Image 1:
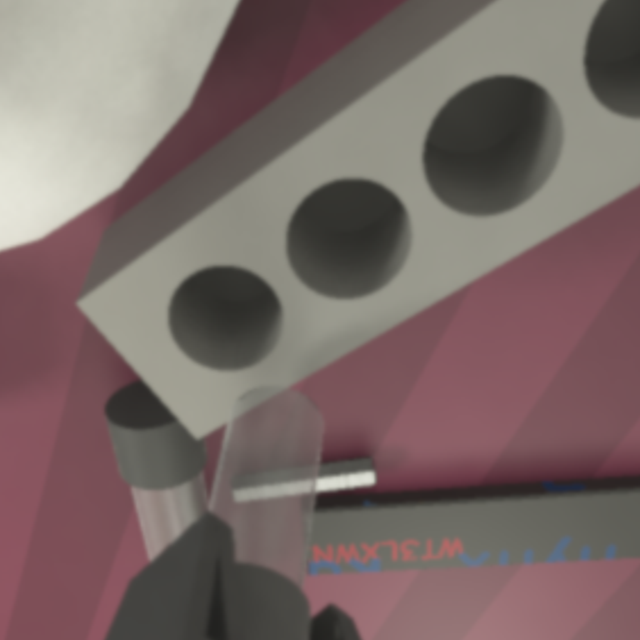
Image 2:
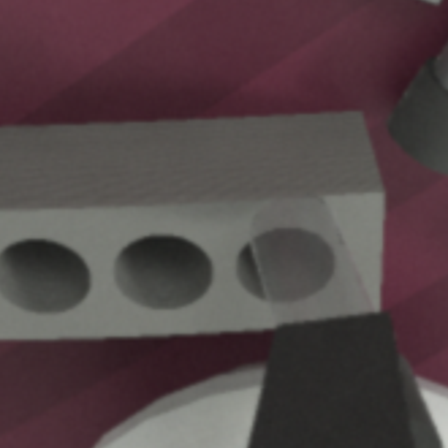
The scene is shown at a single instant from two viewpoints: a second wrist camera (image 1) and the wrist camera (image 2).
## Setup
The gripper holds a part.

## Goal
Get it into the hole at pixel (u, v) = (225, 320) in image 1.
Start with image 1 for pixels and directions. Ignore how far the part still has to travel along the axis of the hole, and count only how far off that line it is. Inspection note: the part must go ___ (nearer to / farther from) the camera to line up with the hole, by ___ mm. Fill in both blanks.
Nearer to, 12 mm
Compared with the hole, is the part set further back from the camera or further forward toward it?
Further back
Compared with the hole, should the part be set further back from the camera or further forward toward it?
Further forward
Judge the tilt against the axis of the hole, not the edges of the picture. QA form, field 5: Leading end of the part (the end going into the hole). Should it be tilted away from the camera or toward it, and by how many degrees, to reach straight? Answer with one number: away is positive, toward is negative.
5°
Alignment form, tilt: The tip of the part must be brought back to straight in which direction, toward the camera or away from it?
The tip must be brought back 5° away from the camera.
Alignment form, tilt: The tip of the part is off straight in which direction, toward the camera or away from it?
The tip is off straight by 5° toward the camera.
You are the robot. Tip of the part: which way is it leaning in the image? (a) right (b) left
a
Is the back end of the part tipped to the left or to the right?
left
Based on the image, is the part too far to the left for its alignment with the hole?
No
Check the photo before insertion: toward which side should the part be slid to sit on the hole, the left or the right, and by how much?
The left, 10 mm
